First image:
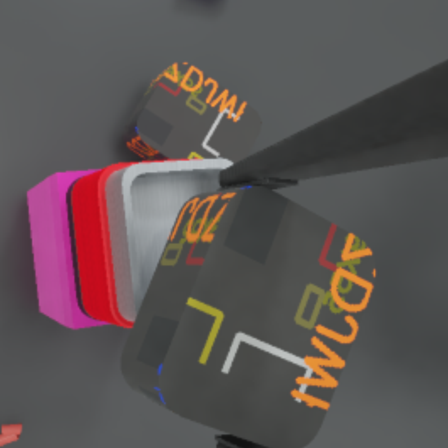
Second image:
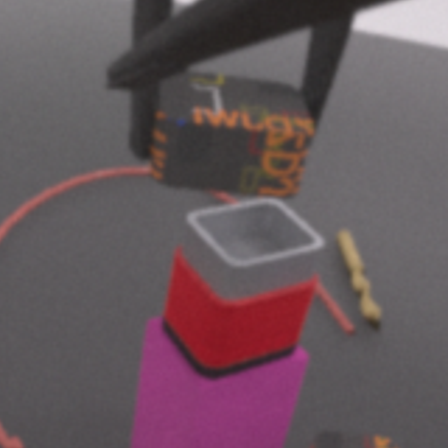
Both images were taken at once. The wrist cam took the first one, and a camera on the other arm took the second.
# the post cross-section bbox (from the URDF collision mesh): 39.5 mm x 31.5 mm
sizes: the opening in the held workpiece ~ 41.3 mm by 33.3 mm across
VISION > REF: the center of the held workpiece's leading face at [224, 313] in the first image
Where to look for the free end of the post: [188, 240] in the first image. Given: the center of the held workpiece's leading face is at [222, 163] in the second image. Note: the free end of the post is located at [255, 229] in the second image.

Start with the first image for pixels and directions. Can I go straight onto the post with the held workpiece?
Not yet. Roll the held workpiece 30° counterclockwise, as seen from its back end. Shift the held workpiece 16.3 mm up in the image and 1.8 mm farther from the camera. Then guide it straight on.

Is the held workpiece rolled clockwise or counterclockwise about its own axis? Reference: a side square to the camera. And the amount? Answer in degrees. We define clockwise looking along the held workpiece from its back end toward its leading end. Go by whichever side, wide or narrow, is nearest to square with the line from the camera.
clockwise, 12°

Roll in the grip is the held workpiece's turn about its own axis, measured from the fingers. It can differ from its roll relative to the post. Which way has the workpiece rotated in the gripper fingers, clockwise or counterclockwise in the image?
Clockwise

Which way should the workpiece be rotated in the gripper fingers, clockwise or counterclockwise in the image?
Counterclockwise

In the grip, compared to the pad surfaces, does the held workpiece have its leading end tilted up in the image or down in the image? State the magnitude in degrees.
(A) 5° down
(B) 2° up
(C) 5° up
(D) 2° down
B

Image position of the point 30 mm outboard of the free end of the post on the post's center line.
[245, 236]

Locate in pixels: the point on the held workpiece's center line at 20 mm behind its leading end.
[271, 322]

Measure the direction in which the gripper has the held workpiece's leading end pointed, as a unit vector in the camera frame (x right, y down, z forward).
[-0.39, -0.02, 0.92]

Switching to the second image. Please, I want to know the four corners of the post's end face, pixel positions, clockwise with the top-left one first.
[181, 214], [275, 196], [329, 245], [232, 268]

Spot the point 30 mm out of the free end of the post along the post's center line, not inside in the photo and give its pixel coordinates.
[274, 149]

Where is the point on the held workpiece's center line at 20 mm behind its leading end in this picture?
[232, 104]

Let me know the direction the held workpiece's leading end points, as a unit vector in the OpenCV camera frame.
[-0.05, 0.81, 0.58]

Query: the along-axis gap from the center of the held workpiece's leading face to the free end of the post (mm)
25.2 mm

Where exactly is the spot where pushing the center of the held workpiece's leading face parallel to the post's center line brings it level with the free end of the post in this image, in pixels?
[209, 230]

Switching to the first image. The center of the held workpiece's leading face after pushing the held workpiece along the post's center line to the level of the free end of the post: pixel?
[179, 306]
